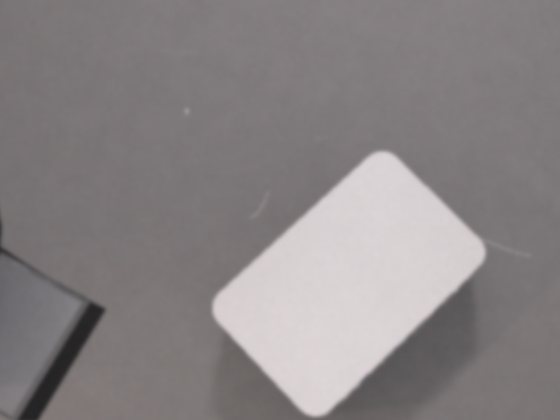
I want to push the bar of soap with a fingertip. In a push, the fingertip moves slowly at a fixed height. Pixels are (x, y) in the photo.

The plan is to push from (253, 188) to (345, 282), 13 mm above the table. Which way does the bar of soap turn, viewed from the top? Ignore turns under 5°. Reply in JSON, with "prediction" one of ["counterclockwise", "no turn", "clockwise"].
{"prediction": "no turn"}
